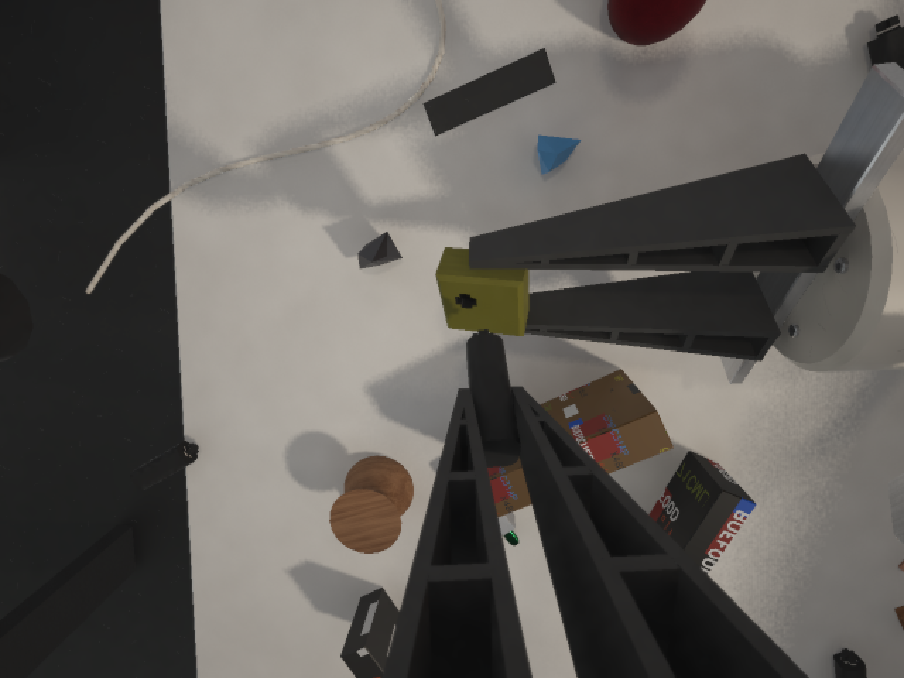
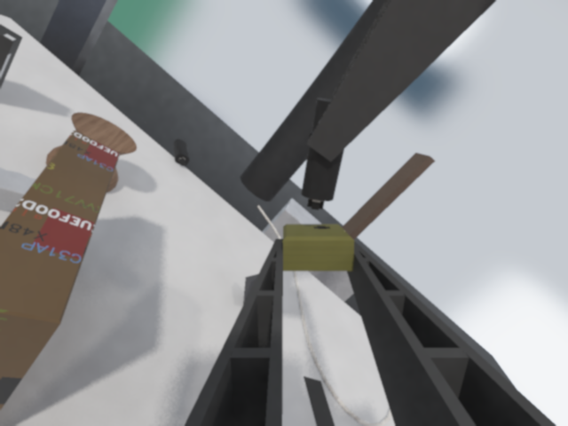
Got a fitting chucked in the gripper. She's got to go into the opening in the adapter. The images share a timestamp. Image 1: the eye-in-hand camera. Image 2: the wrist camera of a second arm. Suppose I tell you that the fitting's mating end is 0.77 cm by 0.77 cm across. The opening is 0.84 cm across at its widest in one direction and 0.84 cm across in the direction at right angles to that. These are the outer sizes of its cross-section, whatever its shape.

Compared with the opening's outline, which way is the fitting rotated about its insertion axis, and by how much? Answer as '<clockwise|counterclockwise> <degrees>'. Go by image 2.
clockwise 6
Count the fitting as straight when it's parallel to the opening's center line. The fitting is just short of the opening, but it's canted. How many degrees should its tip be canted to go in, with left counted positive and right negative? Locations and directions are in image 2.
-9°
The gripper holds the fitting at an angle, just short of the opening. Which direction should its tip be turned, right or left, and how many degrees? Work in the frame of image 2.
Right, 9 degrees
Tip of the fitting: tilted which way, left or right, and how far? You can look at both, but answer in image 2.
9° to the left
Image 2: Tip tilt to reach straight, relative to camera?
16° toward the camera.
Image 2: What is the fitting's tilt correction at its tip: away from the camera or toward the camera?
The tip needs 16° toward the camera.
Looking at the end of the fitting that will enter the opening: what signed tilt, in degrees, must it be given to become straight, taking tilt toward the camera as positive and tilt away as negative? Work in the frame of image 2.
16°
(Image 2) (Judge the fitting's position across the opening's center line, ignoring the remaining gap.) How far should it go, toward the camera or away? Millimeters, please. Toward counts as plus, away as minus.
-9.1 mm
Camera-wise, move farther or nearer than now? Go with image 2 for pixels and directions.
Farther
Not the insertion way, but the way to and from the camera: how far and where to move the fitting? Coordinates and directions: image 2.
9.1 mm farther from the camera
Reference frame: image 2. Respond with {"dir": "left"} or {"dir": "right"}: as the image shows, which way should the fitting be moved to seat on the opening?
{"dir": "right"}
